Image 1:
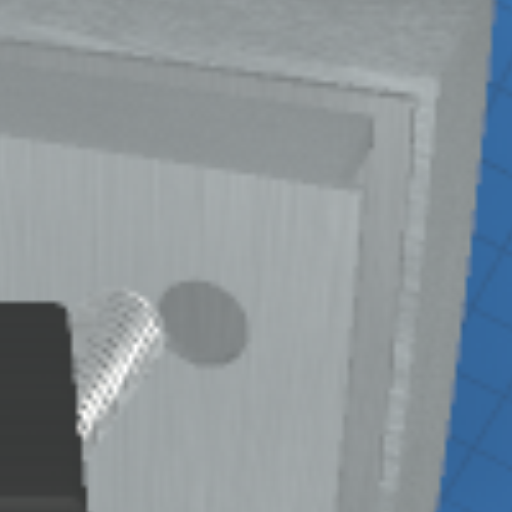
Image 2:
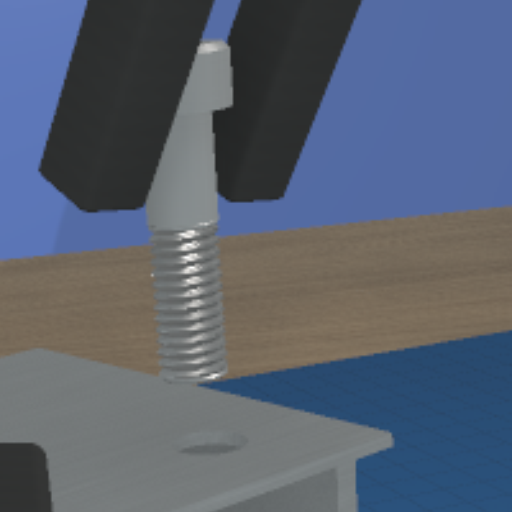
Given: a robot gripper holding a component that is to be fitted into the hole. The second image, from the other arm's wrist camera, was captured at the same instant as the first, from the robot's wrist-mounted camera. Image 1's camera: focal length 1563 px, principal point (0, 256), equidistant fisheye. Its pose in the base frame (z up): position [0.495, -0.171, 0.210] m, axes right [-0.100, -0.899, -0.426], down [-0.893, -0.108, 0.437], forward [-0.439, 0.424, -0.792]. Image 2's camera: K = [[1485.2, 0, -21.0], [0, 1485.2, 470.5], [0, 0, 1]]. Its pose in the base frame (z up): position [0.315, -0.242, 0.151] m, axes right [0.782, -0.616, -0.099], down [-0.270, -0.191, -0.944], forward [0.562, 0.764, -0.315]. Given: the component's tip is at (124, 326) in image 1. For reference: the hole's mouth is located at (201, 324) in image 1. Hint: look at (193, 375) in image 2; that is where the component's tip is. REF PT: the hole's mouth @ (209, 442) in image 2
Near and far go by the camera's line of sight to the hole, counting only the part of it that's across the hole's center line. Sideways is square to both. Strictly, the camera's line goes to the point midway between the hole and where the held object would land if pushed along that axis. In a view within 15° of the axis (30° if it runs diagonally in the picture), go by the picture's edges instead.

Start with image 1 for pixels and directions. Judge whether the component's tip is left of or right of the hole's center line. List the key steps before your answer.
Leading end at (124, 326), hole at (201, 324)
Gap along the axis ≈ 6.5 mm
Pushed straight in, it lands at (151, 290)
Its miss has a component of 60.4 px left
Scale that way ≈ 11.6 px/mm
Offset = 60.4 / 11.6 = 5.2 mm
Answer: left
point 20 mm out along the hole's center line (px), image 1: (116, 448)
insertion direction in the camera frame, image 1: [0.43, -0.44, 0.79]
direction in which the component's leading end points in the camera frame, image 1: [0.43, -0.45, 0.78]
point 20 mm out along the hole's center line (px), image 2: (200, 265)
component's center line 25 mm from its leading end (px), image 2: (177, 152)
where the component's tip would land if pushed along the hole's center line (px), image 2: (196, 429)
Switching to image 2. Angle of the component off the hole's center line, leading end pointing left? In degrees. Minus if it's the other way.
-1
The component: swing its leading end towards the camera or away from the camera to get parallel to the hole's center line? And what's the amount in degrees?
0°
